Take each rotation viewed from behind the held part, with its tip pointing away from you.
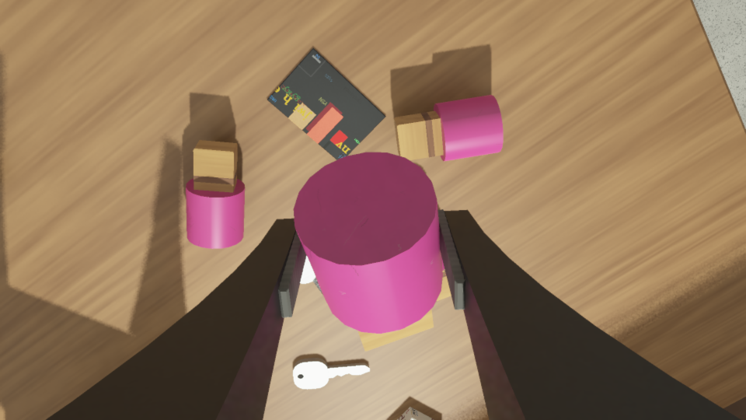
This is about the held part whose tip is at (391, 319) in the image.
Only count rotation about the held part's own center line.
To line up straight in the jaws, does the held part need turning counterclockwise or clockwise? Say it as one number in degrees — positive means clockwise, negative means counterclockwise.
+16
